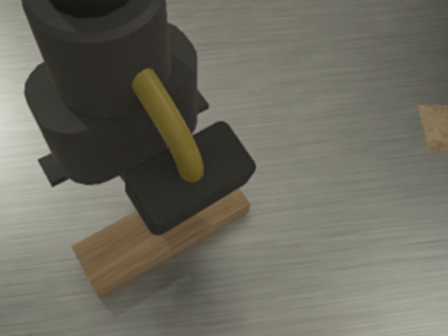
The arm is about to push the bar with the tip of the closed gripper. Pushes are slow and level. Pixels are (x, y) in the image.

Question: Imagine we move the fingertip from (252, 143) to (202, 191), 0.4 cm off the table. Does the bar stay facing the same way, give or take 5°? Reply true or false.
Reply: true
